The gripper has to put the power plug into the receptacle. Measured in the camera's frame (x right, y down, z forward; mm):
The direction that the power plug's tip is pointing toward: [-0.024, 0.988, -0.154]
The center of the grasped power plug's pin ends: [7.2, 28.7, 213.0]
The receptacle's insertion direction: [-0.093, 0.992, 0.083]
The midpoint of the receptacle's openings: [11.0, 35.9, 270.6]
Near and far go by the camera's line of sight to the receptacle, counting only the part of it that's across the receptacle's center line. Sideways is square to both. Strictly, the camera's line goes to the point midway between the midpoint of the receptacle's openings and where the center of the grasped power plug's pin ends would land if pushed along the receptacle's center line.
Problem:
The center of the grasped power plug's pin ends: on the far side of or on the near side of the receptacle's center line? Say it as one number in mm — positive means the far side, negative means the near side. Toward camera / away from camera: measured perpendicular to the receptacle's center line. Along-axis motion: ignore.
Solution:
-57
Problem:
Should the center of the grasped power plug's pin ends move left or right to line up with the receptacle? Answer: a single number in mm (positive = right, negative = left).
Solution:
+2
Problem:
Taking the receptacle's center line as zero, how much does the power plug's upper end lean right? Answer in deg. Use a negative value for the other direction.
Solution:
-5
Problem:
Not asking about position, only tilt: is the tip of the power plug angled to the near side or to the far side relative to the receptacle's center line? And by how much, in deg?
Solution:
13° to the near side
